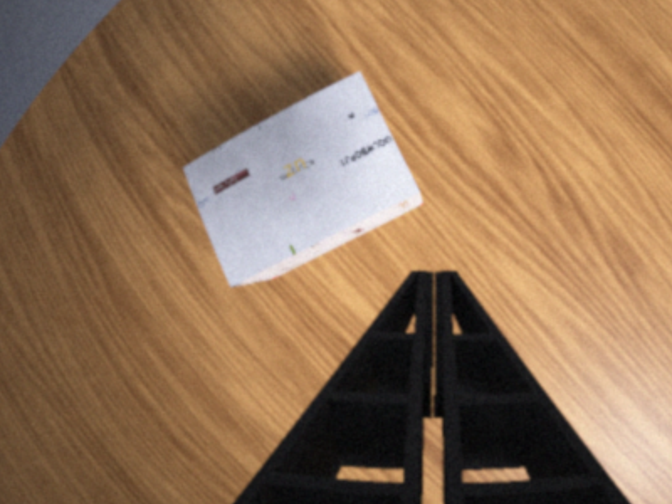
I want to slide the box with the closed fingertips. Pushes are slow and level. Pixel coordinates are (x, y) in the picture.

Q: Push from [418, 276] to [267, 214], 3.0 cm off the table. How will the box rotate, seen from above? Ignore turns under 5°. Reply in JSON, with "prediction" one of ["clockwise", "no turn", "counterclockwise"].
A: {"prediction": "clockwise"}
